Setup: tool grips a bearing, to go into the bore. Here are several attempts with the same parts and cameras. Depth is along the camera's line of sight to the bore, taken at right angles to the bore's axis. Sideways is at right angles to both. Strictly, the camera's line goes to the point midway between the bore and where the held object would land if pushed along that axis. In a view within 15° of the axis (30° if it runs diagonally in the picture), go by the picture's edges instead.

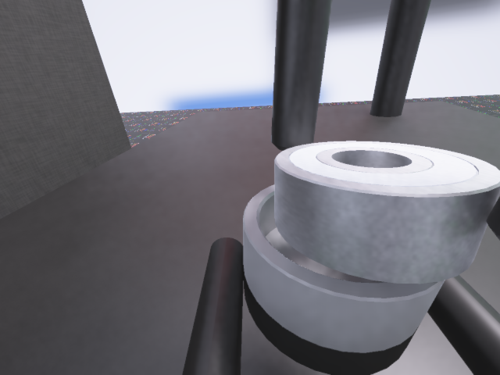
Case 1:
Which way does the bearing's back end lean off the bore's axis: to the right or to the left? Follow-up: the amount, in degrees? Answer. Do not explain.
5.1° left
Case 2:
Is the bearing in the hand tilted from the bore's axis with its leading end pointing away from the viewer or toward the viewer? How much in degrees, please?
4.4° toward
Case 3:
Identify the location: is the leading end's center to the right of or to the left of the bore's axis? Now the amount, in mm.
5.1 mm right
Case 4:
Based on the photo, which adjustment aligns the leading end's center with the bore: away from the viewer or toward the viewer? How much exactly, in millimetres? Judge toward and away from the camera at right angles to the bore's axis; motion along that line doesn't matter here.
3.3 mm away
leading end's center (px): [359, 220]

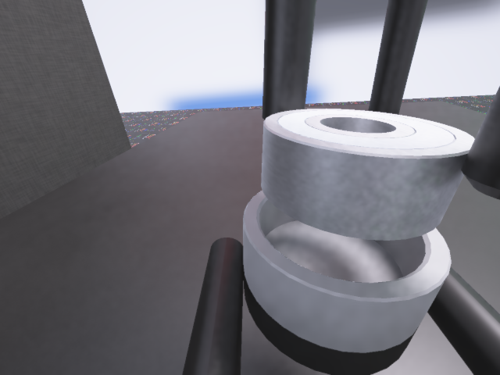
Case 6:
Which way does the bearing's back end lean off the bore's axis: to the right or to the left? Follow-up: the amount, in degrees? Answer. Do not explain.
0.7° right
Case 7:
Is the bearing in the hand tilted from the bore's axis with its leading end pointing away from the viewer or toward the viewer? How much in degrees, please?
0.2° away
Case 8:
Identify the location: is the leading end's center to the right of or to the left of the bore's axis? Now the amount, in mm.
0.0 mm
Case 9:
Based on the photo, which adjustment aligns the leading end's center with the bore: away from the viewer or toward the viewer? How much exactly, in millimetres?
0.0 mm
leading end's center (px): [342, 185]

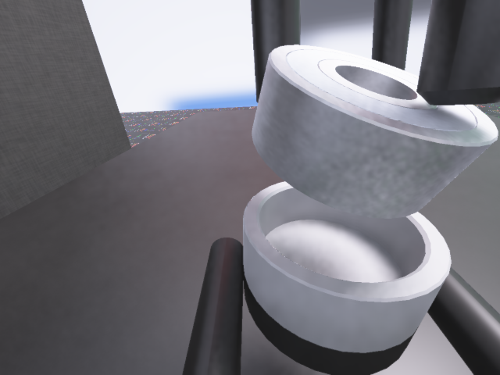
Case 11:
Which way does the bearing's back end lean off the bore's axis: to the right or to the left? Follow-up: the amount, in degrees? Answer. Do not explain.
16.4° right
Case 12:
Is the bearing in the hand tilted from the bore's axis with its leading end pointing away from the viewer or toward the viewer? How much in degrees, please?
10.9° away
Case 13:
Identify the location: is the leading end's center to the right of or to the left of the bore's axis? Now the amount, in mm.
2.3 mm left
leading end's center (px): [337, 148]

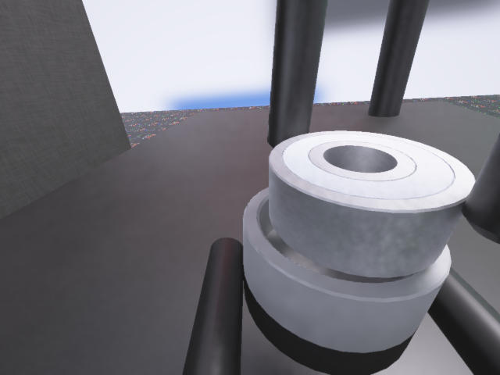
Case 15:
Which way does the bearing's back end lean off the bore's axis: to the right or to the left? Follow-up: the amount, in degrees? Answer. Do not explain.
1.0° left
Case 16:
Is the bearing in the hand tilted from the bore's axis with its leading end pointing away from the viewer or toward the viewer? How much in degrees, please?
3.9° away
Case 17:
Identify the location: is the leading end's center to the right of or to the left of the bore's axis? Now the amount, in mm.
2.2 mm right
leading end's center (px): [346, 211]

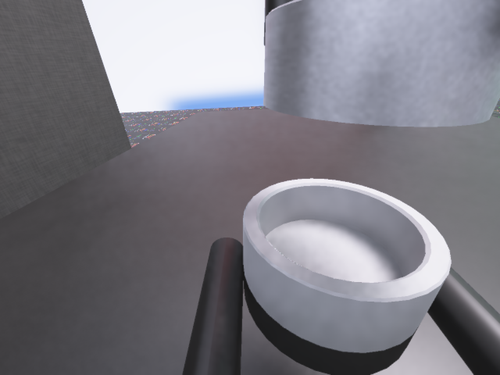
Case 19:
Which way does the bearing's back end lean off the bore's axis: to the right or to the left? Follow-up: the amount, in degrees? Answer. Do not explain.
0.0°
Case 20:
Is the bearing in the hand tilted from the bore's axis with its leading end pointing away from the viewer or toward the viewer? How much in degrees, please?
0.0°
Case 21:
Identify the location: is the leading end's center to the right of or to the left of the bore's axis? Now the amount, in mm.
0.0 mm
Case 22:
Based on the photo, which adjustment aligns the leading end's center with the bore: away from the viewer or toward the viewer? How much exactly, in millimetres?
0.0 mm
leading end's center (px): [359, 104]

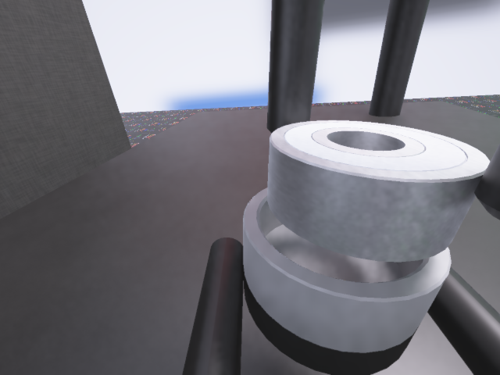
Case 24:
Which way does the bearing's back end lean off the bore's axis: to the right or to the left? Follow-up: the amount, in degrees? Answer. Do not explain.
0.1° right
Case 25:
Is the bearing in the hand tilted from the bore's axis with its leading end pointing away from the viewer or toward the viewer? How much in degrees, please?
0.0°
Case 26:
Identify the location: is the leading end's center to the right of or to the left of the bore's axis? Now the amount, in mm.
2.2 mm right
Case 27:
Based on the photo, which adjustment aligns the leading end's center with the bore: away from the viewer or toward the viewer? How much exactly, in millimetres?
1.3 mm away
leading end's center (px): [349, 200]

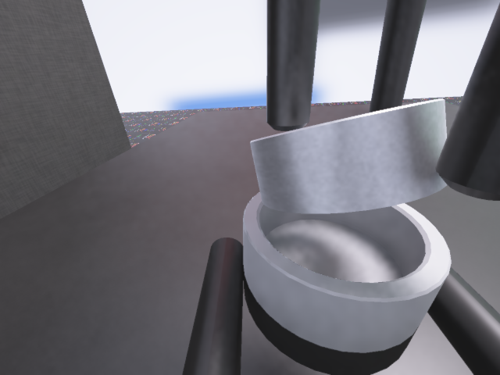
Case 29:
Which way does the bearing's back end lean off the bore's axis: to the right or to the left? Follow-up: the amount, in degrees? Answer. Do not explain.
18.2° left
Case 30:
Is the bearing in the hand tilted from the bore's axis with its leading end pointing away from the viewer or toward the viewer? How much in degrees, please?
11.0° toward
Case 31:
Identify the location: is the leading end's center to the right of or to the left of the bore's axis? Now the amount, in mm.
0.1 mm left
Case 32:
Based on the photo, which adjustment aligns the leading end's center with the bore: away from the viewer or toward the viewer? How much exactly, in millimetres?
0.0 mm
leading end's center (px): [341, 185]
